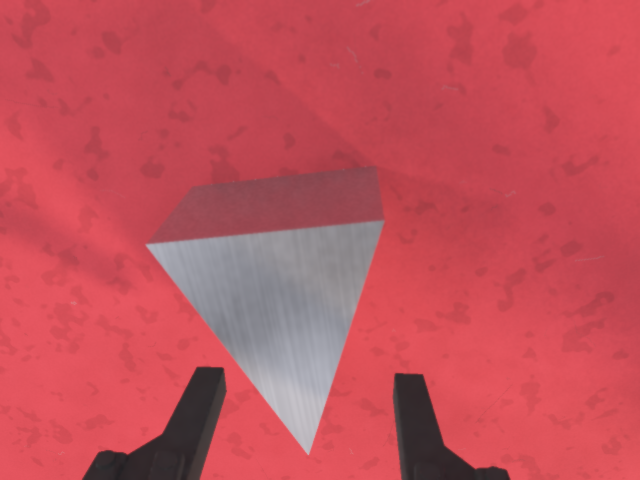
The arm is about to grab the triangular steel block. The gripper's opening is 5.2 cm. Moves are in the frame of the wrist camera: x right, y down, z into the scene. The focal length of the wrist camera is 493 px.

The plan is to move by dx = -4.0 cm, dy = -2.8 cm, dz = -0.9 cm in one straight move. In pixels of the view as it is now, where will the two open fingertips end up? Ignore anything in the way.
[82, 295] and [258, 299]

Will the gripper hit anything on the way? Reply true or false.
true

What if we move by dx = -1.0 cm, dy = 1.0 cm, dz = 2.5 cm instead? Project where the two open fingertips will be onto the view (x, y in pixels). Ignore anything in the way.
[210, 388] and [354, 393]
